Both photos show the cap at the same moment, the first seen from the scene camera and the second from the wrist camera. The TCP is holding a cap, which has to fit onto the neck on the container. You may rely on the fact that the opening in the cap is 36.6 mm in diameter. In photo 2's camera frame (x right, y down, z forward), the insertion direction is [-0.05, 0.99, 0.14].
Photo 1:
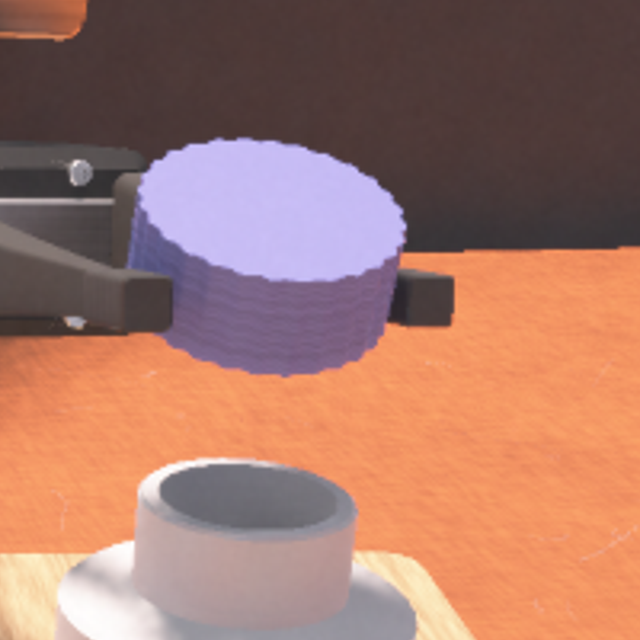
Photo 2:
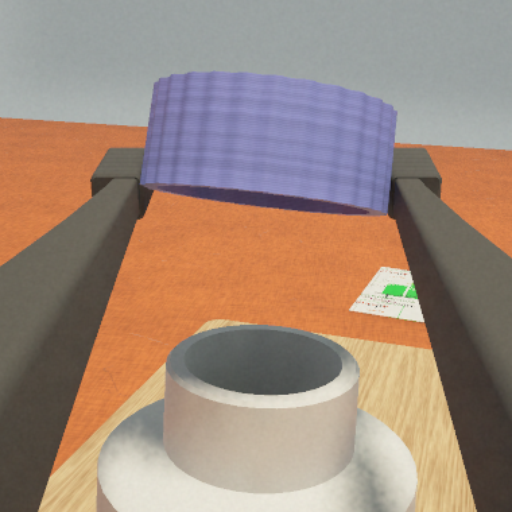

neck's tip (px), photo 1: (248, 495)
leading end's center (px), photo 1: (255, 300)
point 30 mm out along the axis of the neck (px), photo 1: (265, 319)
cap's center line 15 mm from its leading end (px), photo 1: (270, 220)
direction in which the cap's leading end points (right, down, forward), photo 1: [-0.15, 0.80, 0.59]
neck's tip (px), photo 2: (263, 358)
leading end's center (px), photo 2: (263, 200)
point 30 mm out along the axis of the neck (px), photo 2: (271, 200)
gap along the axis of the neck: 31.1 mm
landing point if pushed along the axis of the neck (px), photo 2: (255, 372)
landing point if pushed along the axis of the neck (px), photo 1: (238, 481)

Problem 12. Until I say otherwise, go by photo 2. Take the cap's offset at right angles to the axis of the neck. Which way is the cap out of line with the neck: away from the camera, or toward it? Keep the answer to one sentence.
It is out of line toward the camera.

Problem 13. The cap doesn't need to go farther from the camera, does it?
Yes, it does.

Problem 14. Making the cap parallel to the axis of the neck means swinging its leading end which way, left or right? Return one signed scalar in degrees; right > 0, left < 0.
4

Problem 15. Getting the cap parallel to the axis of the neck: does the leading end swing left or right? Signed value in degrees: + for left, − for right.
-4

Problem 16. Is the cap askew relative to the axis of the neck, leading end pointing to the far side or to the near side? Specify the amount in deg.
near side, 16 deg

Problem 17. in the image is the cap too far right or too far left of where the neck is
too far left

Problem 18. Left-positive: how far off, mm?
1.4 mm

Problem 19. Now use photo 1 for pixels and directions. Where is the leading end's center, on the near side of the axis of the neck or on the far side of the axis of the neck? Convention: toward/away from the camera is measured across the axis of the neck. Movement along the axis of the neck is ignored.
far side
